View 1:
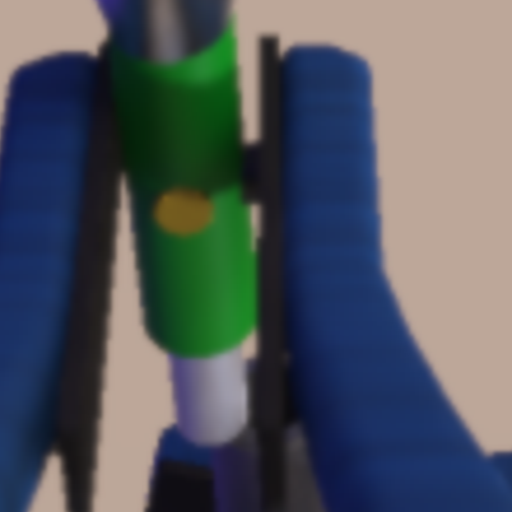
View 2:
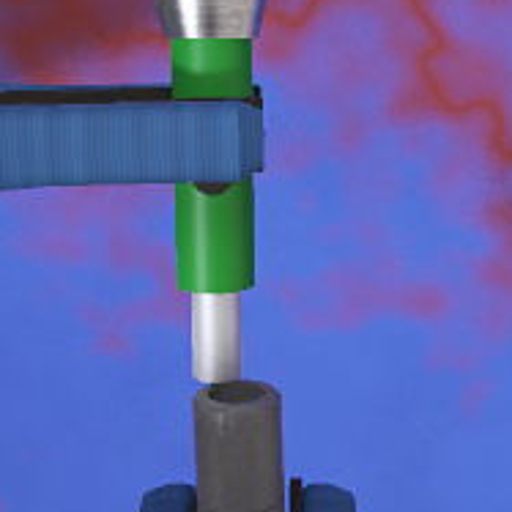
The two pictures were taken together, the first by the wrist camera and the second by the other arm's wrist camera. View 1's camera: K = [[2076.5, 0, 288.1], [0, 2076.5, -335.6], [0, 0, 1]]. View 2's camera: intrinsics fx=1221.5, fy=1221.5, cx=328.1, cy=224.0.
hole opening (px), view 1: (271, 398)
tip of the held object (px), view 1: (212, 418)
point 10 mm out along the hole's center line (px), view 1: (264, 284)
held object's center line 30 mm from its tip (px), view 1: (172, 38)
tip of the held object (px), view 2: (217, 376)
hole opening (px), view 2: (236, 393)
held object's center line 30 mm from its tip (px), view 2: (211, 54)
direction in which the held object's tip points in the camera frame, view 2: [0.00, 0.98, 0.19]
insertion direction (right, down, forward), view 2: [0.02, 0.98, 0.22]
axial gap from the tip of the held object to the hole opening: 0 mm
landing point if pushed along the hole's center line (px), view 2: (217, 380)
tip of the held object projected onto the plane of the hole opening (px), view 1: (212, 422)
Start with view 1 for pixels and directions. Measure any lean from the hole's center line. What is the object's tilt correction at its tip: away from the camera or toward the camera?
The tip needs 1.5° away from the camera.
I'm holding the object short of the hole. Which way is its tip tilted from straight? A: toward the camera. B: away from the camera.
A
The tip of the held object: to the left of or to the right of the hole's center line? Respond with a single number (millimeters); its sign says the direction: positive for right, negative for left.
-4
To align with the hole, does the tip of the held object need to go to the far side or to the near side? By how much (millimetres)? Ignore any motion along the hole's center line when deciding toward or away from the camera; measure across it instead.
far side, 2 mm
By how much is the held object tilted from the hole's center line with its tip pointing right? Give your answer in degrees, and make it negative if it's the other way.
+1.2
